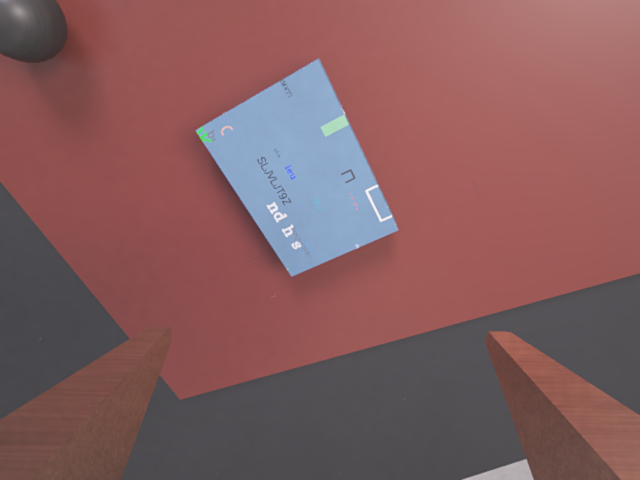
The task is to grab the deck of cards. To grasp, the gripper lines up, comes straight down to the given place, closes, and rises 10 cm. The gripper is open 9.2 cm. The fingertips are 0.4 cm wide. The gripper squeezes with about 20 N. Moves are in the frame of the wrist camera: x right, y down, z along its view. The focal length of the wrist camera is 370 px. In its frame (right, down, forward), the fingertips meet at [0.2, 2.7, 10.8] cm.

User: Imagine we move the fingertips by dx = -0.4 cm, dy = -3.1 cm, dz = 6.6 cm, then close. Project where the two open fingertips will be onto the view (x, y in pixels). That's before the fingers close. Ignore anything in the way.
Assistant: [219, 232] and [415, 233]

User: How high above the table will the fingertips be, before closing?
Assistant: 2.1 cm

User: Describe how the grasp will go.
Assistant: The fingers miss it, and close on air.
